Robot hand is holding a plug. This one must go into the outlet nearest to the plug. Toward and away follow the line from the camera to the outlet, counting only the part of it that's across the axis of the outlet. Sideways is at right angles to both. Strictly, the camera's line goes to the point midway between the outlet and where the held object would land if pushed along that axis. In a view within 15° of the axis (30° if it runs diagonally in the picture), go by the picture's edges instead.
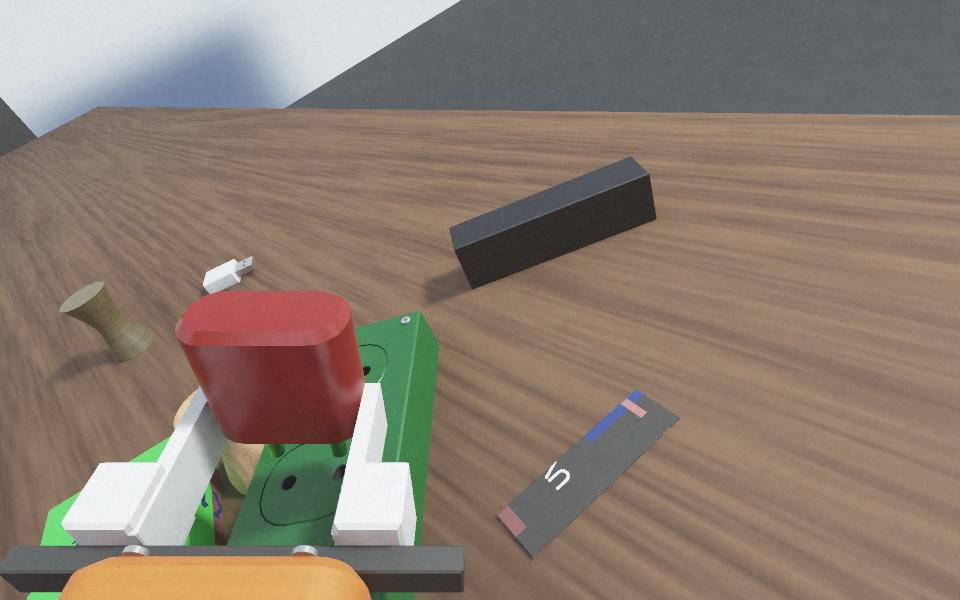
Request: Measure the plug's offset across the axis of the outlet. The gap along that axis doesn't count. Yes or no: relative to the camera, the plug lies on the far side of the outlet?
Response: No

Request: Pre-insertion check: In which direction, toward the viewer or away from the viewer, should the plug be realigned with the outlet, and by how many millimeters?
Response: Away from the viewer, 5 mm

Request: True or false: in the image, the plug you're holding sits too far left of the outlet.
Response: False

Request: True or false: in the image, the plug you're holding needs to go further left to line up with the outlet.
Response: True

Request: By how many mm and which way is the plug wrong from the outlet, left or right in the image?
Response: 4 mm right

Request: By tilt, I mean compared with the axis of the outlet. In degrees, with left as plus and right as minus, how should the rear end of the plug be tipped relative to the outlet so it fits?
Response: +14°

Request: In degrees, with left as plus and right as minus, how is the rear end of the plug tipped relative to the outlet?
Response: -14°

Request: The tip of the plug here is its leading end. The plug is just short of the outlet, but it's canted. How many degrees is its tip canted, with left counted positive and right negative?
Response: +14°
